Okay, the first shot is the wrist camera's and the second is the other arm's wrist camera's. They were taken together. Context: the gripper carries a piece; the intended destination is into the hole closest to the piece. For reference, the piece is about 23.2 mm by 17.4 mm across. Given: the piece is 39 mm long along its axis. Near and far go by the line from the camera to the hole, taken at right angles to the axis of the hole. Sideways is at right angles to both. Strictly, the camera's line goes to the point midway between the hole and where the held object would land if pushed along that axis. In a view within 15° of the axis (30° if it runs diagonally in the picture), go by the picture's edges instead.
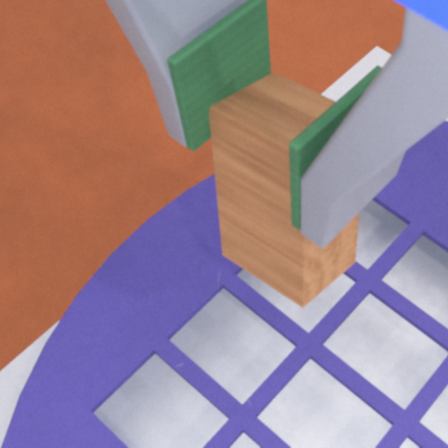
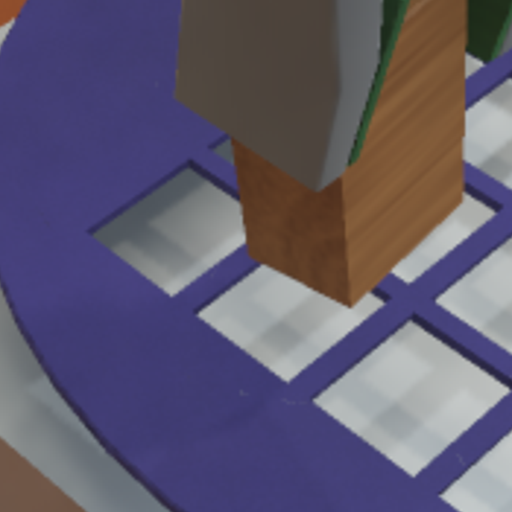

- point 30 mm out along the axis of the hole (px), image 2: [339, 152]
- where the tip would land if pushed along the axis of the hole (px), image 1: [290, 295]

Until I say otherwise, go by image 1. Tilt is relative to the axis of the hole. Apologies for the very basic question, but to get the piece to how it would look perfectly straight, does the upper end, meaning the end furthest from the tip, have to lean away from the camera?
No

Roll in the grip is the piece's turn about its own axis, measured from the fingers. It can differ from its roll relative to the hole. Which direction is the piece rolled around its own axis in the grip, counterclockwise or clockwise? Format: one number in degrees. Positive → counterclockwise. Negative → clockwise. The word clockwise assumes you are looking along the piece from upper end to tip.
-1

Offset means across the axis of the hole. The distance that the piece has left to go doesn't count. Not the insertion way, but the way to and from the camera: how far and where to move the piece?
5 mm farther from the camera

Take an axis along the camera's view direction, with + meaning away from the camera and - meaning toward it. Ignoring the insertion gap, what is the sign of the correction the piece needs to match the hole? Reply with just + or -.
+
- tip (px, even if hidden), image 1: [289, 260]
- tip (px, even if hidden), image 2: [354, 232]
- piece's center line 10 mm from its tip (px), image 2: [351, 178]
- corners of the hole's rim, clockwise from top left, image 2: [192, 311], [297, 231], [392, 297], [287, 382]

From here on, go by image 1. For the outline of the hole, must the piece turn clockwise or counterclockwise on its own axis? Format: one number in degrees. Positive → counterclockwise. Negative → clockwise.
0
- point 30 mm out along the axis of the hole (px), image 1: [294, 208]

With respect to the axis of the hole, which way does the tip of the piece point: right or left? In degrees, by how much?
left, 1°
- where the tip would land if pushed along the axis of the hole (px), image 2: [326, 313]
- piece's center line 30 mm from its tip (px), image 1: [288, 148]

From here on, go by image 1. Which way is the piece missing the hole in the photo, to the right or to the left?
It's missing it to the left.

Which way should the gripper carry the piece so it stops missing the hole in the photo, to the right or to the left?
It should carry it to the right.
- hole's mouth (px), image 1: [295, 276]
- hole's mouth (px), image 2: [292, 304]

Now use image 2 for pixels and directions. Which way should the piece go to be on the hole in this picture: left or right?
left
